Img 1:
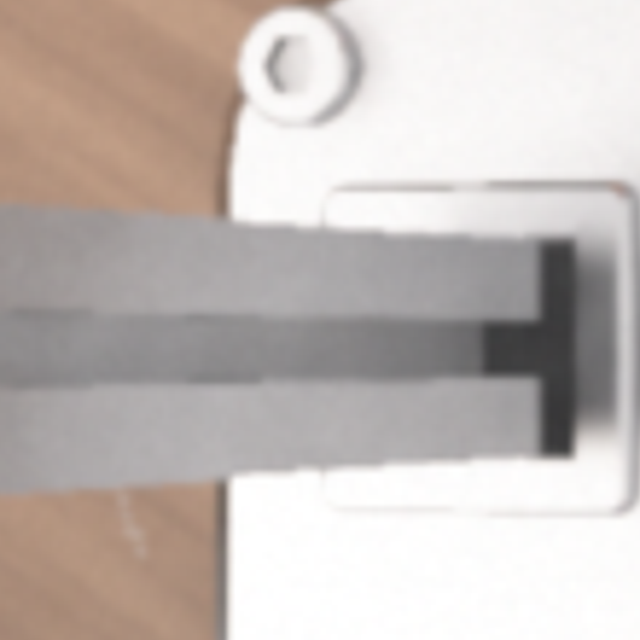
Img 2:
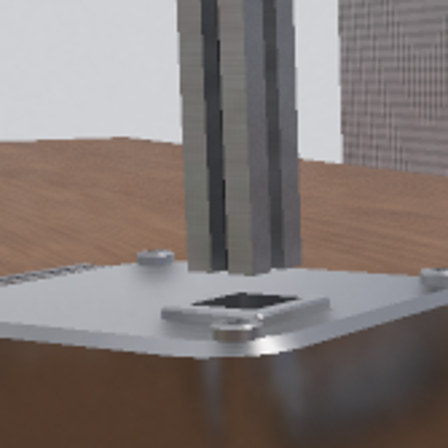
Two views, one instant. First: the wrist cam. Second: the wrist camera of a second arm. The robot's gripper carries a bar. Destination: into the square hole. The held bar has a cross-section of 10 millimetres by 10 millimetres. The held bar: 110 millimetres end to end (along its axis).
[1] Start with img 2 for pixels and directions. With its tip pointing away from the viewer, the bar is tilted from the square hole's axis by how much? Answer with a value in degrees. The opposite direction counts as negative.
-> 0

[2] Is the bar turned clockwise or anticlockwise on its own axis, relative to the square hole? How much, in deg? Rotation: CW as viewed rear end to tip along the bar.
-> 0°

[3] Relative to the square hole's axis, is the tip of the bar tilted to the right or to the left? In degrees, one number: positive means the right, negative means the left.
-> 0
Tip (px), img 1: [437, 349]
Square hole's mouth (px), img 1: [470, 349]
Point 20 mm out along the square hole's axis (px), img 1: [293, 349]
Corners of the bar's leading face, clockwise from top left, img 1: [336, 240], [539, 238], [539, 459], [336, 457]
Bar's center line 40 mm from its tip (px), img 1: [25, 349]
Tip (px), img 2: [245, 268]
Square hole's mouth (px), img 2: [246, 301]
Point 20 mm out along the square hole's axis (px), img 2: [240, 140]
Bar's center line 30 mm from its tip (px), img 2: [236, 24]
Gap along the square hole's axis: 4.1 mm
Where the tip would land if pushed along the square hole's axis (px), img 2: [246, 301]
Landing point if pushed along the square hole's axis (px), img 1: [470, 349]
